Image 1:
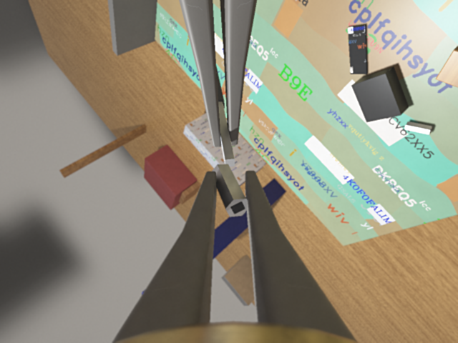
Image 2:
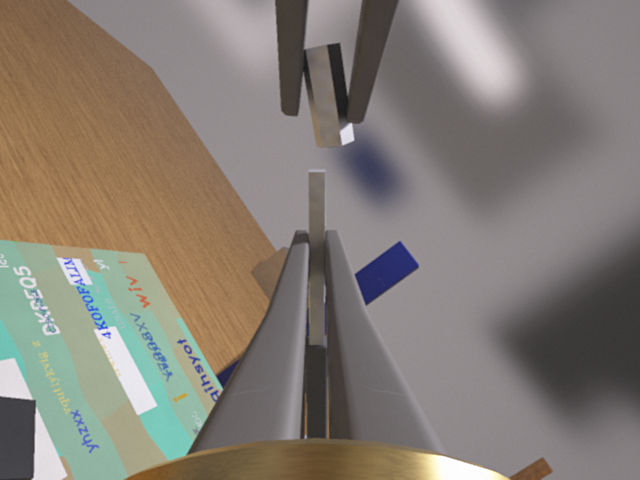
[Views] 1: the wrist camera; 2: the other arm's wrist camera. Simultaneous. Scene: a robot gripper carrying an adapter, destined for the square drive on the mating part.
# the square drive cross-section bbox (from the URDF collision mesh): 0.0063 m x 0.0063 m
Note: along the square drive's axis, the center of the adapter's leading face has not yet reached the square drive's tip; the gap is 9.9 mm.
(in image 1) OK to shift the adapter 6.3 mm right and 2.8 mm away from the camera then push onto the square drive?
No. Tilt the adapter's rear end 11° left and 4° away from the camera, pivoting on its leading end. Twist it 18° clockwise, as seen from its rear end. Then make that move, and slide it straight on.

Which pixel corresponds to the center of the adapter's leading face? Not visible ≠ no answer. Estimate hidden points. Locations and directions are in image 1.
(221, 172)

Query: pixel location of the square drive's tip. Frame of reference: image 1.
(229, 163)

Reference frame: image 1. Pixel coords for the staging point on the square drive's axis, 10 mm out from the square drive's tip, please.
(231, 173)

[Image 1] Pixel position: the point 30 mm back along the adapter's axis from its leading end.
(236, 205)

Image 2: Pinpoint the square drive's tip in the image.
(316, 170)

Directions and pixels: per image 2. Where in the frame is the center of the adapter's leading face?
(335, 143)

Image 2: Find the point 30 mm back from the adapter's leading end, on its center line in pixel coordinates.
(320, 53)

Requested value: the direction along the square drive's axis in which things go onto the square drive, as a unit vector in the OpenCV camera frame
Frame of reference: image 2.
[0.00, 0.95, 0.30]

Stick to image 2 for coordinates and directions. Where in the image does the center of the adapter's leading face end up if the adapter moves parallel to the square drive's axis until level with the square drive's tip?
(334, 171)

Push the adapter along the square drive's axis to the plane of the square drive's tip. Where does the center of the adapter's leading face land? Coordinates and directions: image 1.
(219, 161)

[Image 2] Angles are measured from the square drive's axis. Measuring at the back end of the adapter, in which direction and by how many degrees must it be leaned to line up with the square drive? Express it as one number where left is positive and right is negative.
-10°

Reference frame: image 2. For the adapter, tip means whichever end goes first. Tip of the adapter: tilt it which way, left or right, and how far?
10° to the left

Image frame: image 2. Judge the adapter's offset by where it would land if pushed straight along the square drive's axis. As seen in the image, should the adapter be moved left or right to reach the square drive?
Left

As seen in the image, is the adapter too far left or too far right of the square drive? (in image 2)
Too far right
